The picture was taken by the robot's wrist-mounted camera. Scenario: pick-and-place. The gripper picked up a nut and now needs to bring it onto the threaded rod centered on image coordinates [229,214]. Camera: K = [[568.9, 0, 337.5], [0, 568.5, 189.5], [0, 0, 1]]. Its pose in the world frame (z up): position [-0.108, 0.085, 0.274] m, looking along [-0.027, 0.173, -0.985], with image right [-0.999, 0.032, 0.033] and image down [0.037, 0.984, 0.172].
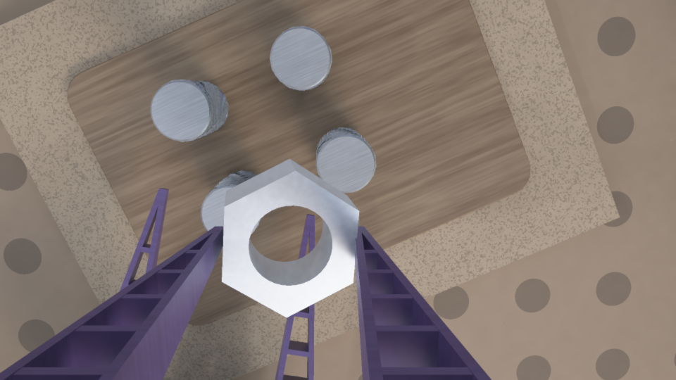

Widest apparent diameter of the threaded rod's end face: 56 px
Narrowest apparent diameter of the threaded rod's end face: 53 px
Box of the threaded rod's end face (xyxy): [202, 187, 257, 241]
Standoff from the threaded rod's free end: 40.6 mm
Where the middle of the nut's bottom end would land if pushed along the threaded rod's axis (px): (291, 202)
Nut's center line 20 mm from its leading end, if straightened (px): (281, 242)
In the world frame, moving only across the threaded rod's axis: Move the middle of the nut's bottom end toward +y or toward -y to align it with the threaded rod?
+y
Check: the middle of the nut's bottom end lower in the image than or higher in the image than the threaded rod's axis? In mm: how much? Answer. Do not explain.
Higher, 4.8 mm
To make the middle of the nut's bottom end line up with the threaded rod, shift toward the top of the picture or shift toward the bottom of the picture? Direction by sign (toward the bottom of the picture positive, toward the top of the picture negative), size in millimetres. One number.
4.8
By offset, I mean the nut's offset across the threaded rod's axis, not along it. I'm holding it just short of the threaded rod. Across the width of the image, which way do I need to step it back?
To the left.
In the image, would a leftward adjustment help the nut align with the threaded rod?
Yes
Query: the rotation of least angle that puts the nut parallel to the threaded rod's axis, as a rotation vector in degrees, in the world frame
[3, 7, 0]
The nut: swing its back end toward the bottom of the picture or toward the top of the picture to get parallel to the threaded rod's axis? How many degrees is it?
Up, 3.0°
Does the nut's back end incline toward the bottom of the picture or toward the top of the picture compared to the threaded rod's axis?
Down
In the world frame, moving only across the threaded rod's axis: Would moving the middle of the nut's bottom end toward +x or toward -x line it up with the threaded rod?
+x
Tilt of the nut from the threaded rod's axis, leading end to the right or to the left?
Left
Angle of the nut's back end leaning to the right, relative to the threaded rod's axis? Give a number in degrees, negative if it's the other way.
7.5
